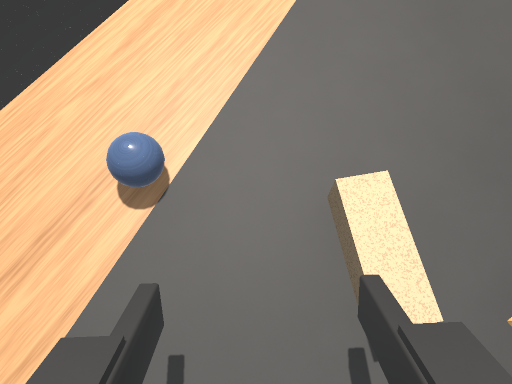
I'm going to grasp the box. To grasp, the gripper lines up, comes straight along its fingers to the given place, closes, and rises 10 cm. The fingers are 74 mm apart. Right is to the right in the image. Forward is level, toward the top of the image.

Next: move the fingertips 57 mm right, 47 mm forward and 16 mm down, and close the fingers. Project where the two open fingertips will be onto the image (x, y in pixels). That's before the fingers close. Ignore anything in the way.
(301, 202) and (458, 196)

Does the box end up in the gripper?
Yes
